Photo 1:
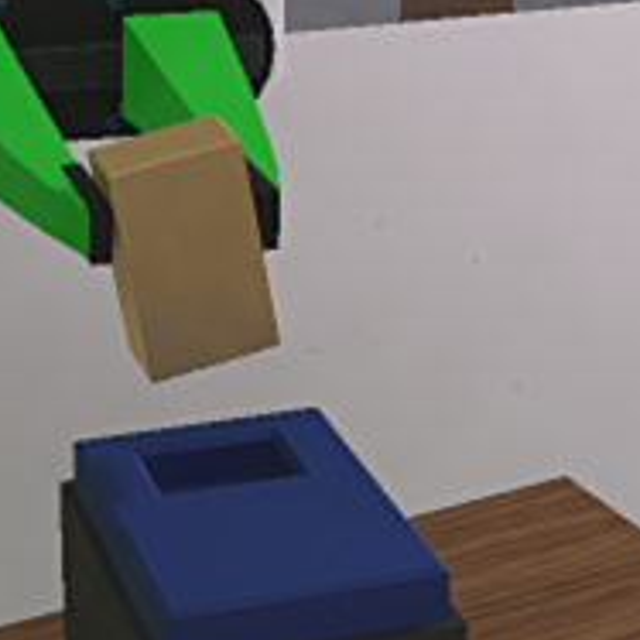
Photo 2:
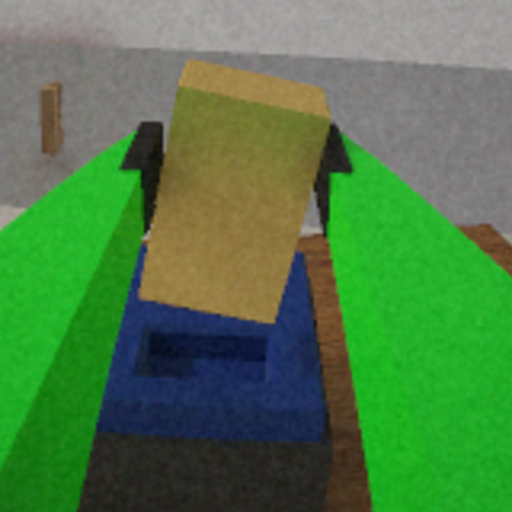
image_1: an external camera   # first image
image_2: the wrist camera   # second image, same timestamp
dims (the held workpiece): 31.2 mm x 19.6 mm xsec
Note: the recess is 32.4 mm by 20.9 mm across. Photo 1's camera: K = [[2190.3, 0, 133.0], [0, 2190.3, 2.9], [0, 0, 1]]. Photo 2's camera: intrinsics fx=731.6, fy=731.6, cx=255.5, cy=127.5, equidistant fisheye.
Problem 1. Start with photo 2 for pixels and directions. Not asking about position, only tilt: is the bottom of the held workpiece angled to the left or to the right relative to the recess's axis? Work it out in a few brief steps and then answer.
Bottom at (208, 291)
50 mm back along its center line: (254, 93)
If it were straight, that would be at (214, 86)
The difference has a component of 40.4 px to the right
At about 4.75 px/mm, that's 40.4 / 4.75 = 8.5 mm
Its top leans asin(8.5 / 50) = 10° that way, so its bottom points to the left
Answer: left
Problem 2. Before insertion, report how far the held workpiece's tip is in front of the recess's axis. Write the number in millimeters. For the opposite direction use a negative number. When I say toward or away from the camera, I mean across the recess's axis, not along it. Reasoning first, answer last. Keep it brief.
Photo 2: bottom at (208, 291), recess at (206, 351)
Photo 1: bottom at (204, 349), recess at (218, 460)
Let g be the gap along the axis, d the offset away from photo 2's camera, and s the offset to the right in photo 2
s ≈ 0.0 mm
In photo 2 it looks 14.4 mm out along the axis: 0.81 g + 0.59 d = 14.4
In photo 1 it looks 25.2 mm out along the axis: 0.89 g - 0.43 d - 0.15 s = 25.2
Solving: g = 24.1 mm, d = -8.7 mm
Answer: 8.7
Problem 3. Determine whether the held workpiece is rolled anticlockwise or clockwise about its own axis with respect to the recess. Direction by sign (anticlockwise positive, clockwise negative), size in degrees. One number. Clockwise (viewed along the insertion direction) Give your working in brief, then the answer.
Across its bottom, its midline runs from (146, 278) to (269, 302)
Matched to the recess, that would run from (146, 278) to (269, 302)
So it's rolled about 0°
Answer: 0
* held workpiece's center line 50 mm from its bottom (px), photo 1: (164, 151)
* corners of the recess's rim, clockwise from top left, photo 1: (138, 450), (270, 431), (299, 471), (163, 491)
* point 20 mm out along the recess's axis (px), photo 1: (217, 381)
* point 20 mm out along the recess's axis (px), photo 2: (208, 287)
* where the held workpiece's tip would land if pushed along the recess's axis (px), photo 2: (206, 371)
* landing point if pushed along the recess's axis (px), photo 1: (206, 444)
